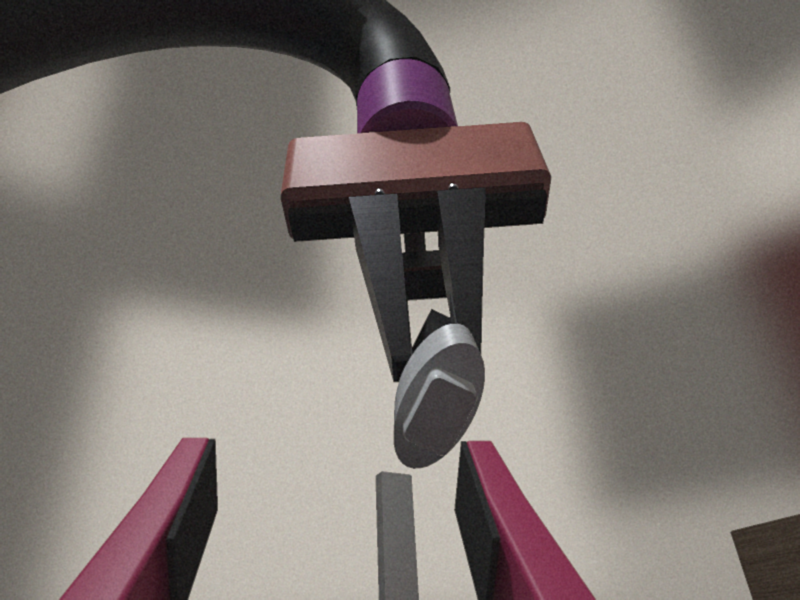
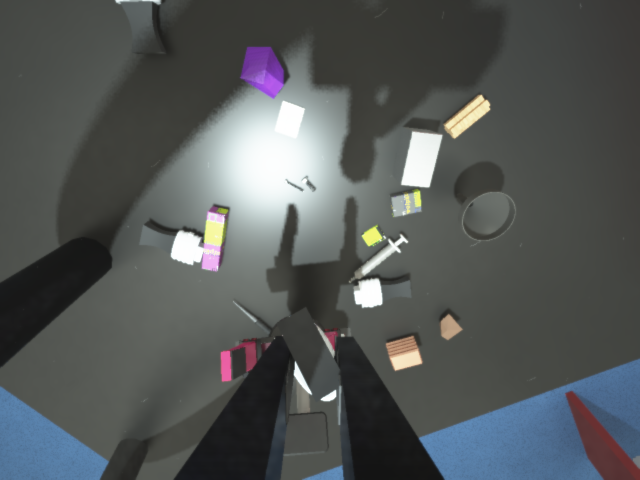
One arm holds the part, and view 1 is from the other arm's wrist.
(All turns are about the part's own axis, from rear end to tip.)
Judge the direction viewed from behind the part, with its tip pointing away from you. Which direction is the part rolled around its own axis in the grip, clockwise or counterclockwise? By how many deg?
Counterclockwise, 30°
